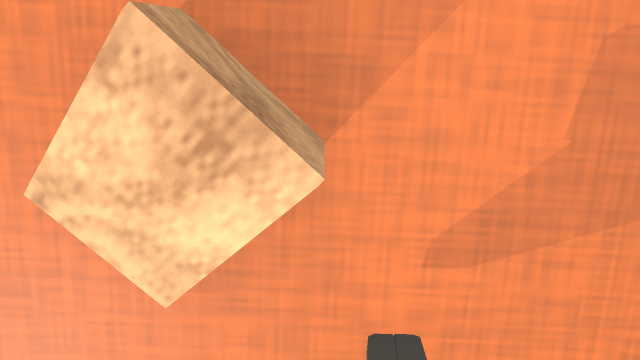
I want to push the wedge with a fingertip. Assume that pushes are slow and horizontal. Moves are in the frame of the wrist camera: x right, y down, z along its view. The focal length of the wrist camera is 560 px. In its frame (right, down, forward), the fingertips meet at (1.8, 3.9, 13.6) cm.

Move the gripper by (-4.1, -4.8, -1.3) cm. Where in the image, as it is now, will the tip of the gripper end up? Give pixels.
(212, 137)

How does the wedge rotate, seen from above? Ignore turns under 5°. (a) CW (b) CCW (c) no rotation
b

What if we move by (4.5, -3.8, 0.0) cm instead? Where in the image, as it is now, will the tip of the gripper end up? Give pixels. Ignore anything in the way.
(578, 185)

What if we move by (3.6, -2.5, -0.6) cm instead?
(552, 239)

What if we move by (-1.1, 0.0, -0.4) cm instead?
(350, 345)
